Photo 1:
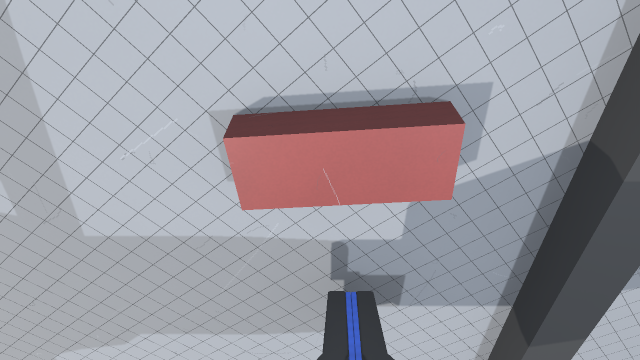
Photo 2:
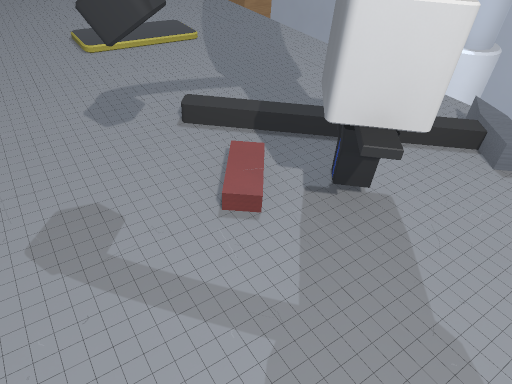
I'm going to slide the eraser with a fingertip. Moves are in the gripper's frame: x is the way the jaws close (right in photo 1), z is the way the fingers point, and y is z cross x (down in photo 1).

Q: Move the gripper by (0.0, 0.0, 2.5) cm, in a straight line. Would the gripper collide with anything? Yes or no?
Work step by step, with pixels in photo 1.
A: Path of the gripper's tip: (349, 310) to (346, 260)
Height above the table: 0.9 cm to -1.6 cm
After 1.0 cm, a finger hits the table at (350, 270).
Answer: Yes
